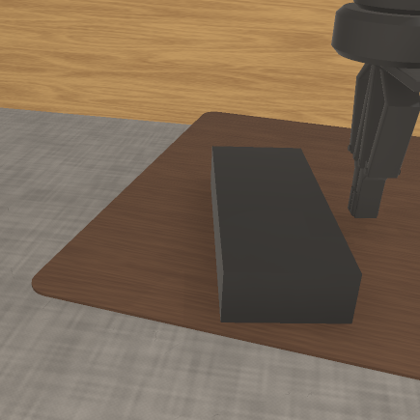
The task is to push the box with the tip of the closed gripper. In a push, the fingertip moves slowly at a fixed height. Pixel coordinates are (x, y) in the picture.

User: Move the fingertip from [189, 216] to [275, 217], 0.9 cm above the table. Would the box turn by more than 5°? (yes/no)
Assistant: yes
